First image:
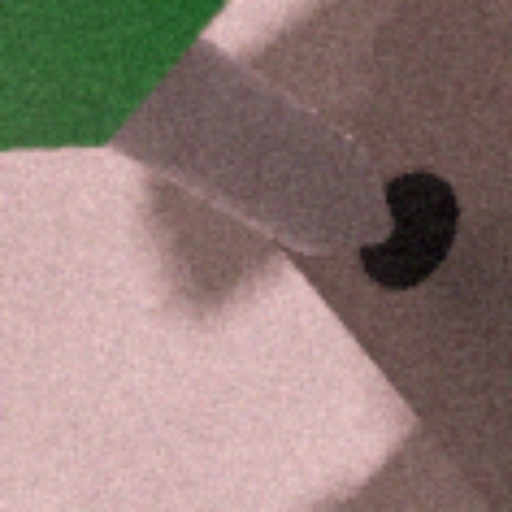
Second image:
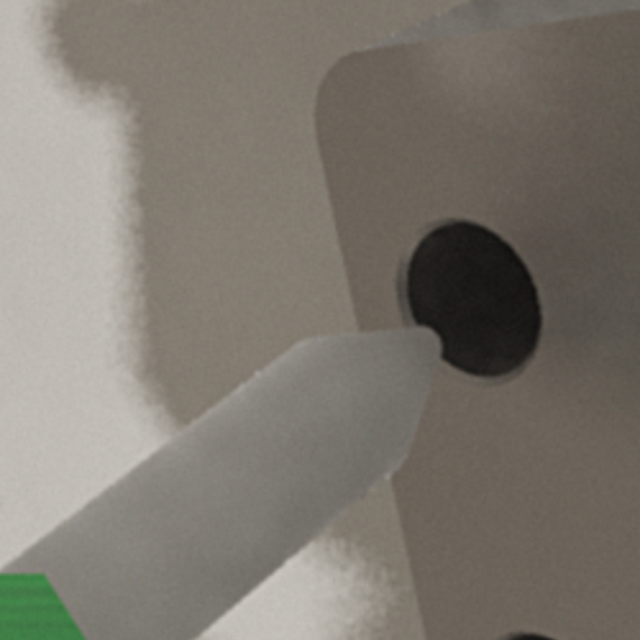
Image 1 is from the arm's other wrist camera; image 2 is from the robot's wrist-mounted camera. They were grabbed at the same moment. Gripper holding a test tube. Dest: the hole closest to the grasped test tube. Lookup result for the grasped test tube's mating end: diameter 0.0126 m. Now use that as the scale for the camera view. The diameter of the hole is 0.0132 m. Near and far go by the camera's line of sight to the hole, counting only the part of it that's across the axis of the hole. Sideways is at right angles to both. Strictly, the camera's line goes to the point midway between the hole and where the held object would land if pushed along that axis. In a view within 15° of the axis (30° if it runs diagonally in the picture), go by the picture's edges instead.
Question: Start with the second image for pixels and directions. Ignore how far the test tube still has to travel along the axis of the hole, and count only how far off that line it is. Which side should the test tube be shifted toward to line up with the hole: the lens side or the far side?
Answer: the lens side

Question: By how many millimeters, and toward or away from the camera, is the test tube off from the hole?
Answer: 1 mm away from the camera.

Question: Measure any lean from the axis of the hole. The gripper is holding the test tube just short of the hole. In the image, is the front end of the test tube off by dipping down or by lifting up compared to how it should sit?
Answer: up

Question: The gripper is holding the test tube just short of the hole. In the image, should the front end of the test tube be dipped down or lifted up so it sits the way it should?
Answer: down

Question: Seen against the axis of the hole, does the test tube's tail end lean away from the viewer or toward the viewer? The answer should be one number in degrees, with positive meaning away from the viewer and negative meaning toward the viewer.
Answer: -1.4

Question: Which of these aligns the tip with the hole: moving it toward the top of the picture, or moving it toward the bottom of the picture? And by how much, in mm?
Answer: up, 1 mm
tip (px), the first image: (380,228)
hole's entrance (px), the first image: (403,227)
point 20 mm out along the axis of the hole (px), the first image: (283,163)
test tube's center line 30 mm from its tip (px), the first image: (212,125)
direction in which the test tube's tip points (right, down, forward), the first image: [0.69, 0.24, 0.68]
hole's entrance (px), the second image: (466,304)
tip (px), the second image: (425,343)
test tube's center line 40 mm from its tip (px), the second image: (105,599)
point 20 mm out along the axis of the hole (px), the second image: (300,395)
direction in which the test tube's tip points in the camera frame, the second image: [0.70, -0.53, 0.49]
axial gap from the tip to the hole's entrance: 5 mm
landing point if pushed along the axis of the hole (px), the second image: (462,323)
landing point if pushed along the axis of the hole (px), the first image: (406,242)

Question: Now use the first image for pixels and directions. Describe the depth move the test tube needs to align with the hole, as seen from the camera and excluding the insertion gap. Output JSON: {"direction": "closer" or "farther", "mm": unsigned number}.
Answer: {"direction": "farther", "mm": 1}

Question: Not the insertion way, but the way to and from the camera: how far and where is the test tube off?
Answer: 1 mm too close to the camera
